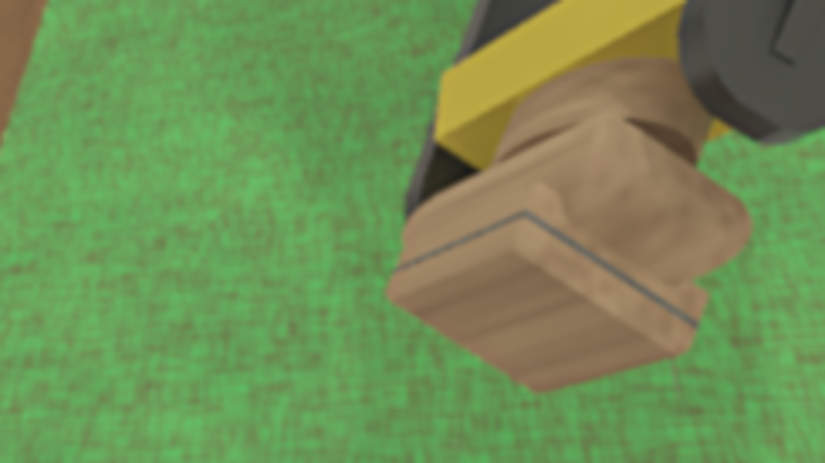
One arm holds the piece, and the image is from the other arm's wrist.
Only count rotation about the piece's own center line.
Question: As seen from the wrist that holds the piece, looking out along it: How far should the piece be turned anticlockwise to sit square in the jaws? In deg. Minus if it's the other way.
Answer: -3
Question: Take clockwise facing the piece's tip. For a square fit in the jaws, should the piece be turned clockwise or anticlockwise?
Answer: Anticlockwise
